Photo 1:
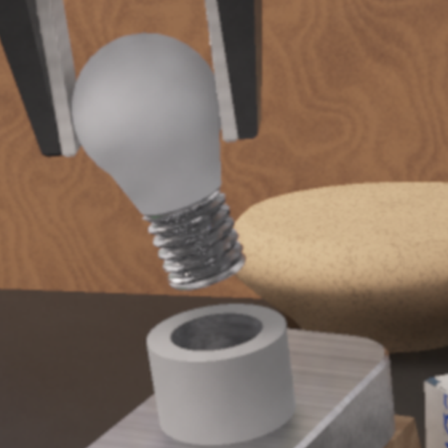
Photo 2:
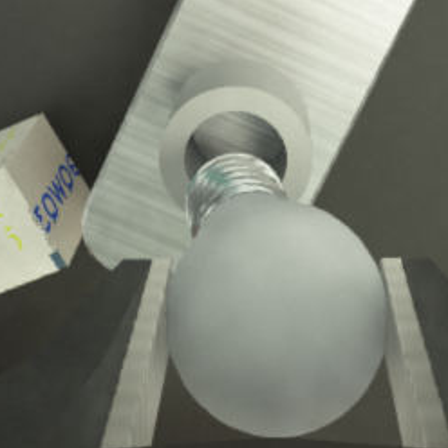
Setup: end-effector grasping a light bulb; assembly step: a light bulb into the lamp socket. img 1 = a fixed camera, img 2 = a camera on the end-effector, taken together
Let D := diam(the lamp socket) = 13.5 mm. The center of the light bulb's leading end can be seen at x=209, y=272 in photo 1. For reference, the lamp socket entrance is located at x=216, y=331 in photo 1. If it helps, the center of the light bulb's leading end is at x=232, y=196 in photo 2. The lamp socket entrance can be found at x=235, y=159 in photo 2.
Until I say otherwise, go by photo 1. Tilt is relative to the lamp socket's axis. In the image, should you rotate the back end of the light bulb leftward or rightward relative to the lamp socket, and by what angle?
Rightward, 12°

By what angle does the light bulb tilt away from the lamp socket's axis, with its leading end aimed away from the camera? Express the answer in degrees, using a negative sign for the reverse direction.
-2

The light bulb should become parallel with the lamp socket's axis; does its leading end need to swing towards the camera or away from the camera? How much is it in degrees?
2° away

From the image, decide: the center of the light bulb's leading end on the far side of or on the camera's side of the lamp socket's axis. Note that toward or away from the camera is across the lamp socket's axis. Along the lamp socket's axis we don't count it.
far side
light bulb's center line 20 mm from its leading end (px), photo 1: x=160, y=143
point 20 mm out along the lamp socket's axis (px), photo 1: x=197, y=200
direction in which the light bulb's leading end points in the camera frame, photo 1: [0.31, 0.88, 0.35]
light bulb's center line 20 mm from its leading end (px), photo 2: x=265, y=284
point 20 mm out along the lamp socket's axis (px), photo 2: x=227, y=232
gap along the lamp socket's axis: 8.7 mm
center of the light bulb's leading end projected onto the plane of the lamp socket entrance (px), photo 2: x=235, y=167
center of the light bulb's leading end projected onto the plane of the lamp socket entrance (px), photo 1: x=217, y=328
